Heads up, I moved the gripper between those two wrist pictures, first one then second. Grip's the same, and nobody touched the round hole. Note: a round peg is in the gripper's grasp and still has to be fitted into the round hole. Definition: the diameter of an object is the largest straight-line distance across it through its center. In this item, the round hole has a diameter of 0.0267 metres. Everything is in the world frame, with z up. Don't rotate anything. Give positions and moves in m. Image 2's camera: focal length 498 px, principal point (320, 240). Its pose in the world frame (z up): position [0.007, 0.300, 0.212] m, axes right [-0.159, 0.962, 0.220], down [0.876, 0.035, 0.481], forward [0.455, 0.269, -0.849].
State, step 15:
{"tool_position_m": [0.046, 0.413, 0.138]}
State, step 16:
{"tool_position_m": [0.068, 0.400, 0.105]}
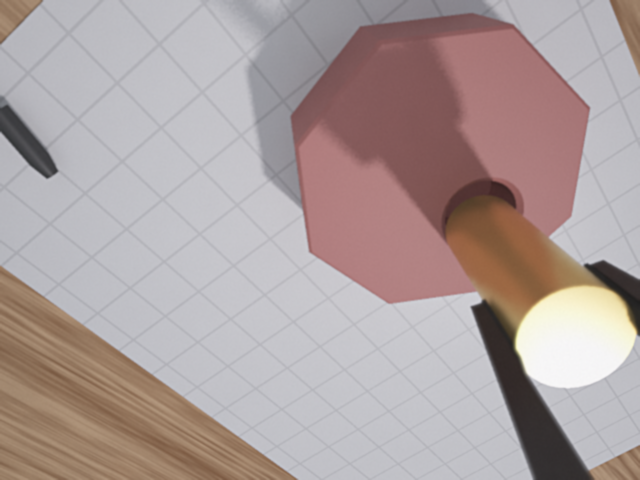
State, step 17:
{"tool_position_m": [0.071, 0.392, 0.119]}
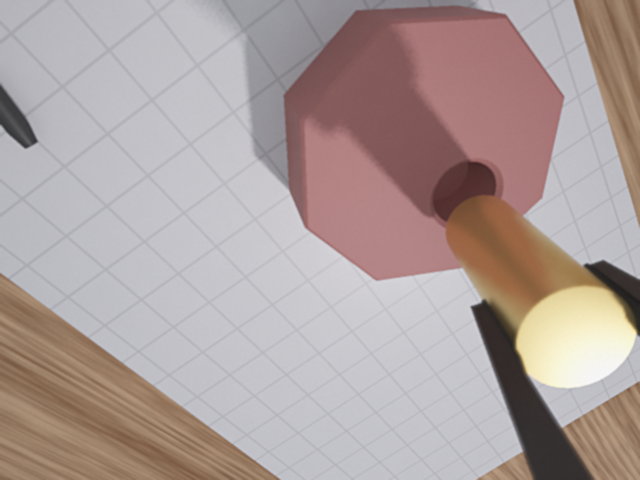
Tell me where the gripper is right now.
[0.071, 0.392, 0.119]
